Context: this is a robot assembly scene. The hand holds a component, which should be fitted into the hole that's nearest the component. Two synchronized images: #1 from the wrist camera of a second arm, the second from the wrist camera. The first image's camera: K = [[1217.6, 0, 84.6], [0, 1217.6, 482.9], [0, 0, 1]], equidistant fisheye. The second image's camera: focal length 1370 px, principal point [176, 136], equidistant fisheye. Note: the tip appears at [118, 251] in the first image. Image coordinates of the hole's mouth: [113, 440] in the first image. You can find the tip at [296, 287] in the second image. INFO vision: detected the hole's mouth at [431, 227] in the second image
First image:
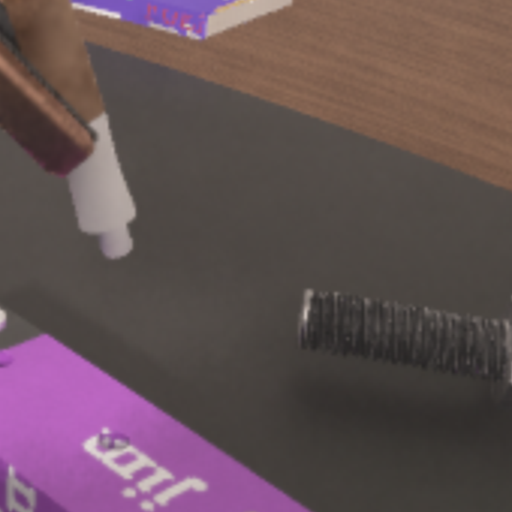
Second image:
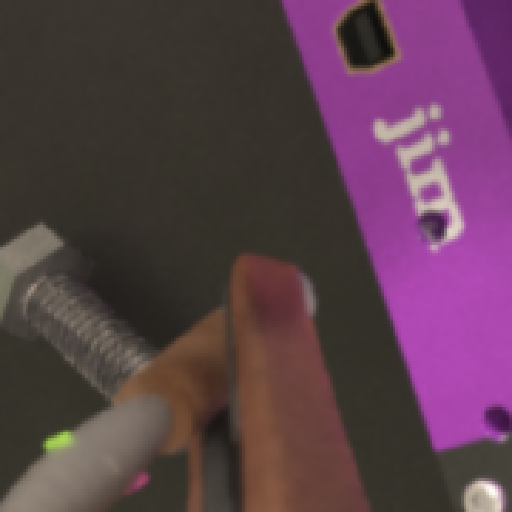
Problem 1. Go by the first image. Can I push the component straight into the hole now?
No. Swing the component's tail end 20.1° right, pivoting on its tip. Move the component 1.7 mm right and 3.0 mm toward the camera. Then push it straight in.
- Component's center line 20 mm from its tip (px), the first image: [74, 115]
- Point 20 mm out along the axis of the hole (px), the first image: [125, 320]
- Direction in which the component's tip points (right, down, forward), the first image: [0.28, 0.77, 0.58]
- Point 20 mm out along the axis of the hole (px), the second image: [339, 247]
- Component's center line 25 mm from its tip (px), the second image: [210, 364]
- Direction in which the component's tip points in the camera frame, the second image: [0.41, -0.20, 0.89]
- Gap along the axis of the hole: 28.8 mm
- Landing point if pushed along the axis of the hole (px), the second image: [434, 253]
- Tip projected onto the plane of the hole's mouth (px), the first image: [102, 427]
